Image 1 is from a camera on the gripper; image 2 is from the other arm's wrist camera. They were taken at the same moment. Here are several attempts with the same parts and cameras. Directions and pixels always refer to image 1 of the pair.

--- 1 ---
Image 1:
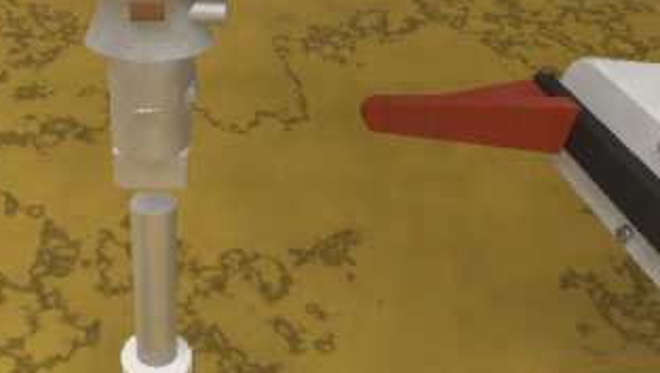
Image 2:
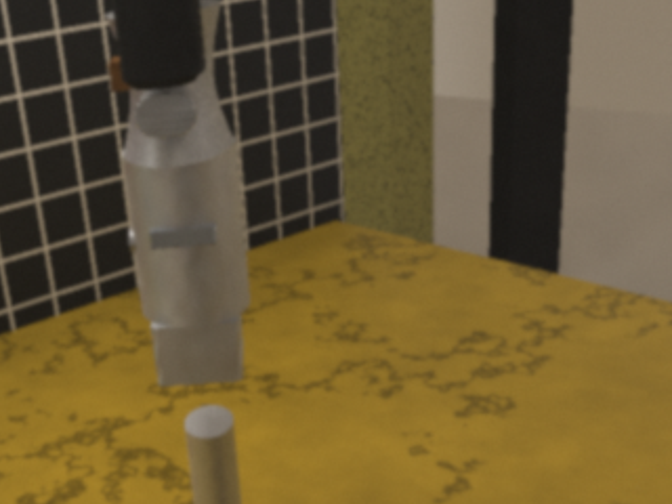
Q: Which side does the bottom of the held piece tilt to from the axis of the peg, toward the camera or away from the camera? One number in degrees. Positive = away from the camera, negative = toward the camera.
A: 0.0

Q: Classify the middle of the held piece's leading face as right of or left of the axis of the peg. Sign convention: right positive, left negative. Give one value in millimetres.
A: 0

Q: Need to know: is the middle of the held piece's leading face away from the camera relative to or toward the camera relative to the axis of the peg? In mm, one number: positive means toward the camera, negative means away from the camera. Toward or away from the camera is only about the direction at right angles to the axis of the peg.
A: 0

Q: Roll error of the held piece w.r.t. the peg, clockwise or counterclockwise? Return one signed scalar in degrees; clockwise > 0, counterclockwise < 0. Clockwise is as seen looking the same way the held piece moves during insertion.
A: 0.0
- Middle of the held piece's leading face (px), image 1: (152, 168)
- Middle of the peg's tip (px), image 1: (153, 202)

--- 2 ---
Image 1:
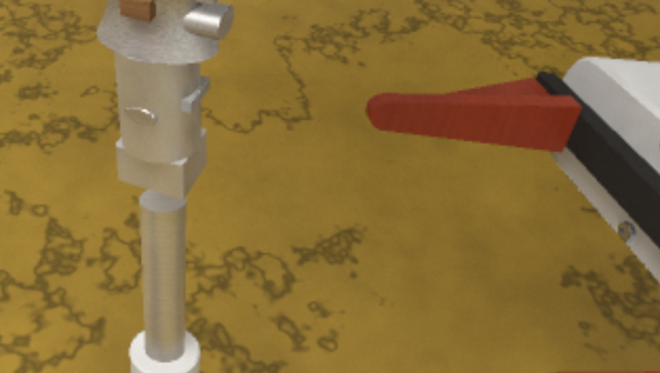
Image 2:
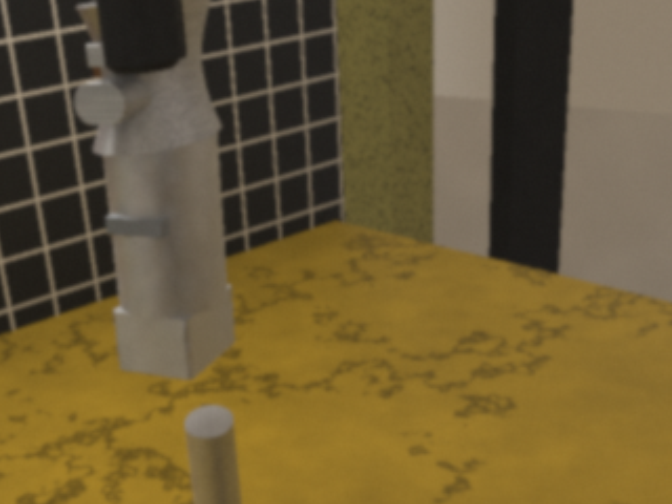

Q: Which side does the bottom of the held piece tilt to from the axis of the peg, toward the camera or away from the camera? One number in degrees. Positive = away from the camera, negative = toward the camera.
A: -1.5

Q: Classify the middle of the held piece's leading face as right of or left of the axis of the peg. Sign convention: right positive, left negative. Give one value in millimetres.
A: 0

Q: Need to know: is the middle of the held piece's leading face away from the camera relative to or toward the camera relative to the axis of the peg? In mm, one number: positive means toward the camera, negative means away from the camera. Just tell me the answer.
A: 3

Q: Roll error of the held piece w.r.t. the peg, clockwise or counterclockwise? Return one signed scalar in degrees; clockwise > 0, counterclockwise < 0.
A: 24.6
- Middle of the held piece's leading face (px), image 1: (162, 172)
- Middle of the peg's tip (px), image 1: (162, 199)
